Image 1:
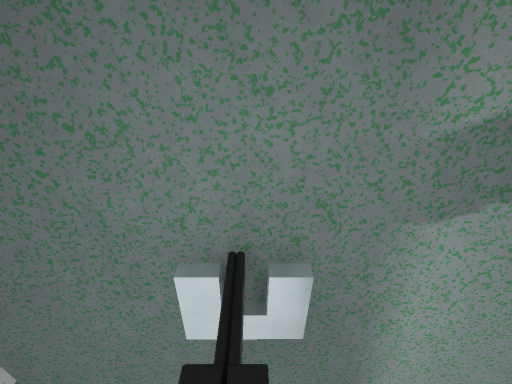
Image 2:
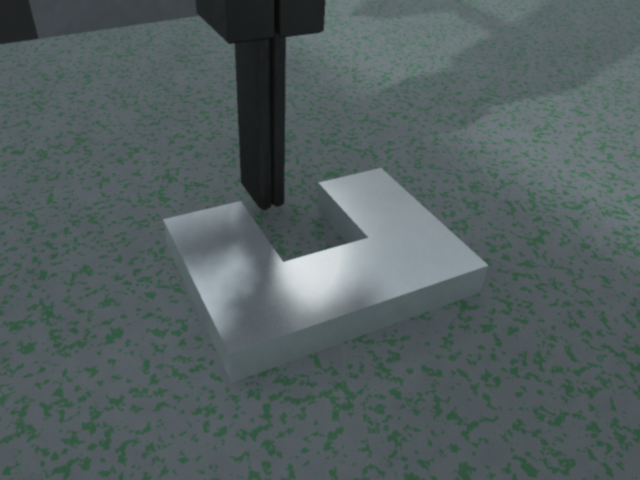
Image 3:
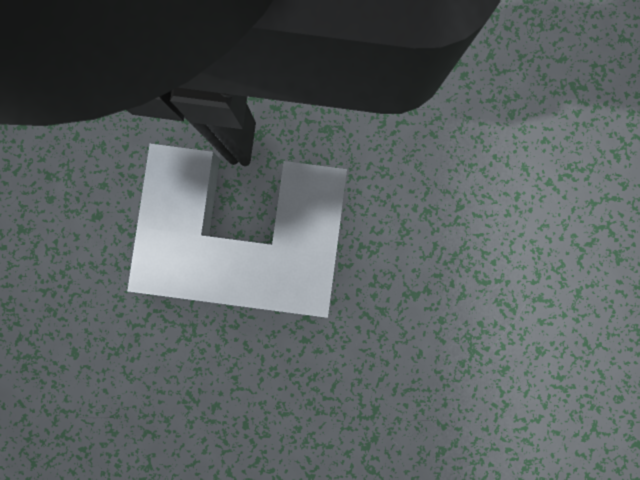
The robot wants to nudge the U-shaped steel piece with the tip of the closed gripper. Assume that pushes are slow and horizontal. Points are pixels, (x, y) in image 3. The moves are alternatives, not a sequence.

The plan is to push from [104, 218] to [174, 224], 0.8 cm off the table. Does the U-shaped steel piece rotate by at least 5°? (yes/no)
no

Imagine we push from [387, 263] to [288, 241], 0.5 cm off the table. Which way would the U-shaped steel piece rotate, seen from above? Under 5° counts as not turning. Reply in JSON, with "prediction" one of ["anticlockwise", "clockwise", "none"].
{"prediction": "none"}

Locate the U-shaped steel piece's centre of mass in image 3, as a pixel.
[239, 238]

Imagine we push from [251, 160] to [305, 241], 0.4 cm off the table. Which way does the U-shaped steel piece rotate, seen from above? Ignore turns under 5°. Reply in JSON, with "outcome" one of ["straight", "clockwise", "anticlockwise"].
{"outcome": "clockwise"}

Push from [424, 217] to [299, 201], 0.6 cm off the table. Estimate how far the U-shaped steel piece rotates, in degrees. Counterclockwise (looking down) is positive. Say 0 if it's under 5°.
7

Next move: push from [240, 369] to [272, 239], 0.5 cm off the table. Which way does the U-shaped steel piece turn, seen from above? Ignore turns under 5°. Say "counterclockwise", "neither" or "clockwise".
counterclockwise

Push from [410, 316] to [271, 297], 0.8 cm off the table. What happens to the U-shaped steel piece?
It slides, and turns clockwise by about 10° (seen from above).

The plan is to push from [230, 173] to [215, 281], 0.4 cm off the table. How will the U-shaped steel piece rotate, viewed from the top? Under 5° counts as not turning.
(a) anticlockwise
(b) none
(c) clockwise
a

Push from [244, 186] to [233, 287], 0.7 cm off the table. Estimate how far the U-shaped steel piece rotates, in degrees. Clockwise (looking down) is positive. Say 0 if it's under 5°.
0

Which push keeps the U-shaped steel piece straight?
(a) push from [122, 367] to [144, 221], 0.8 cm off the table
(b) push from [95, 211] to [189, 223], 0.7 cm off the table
(b)

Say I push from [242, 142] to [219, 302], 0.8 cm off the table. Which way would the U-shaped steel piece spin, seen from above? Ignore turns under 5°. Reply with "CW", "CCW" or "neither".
CCW

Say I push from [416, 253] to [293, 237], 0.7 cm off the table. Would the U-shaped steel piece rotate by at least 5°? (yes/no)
no

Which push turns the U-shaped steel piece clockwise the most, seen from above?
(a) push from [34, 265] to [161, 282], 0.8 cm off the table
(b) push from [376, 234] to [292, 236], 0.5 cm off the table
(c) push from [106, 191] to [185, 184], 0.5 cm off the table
(c)
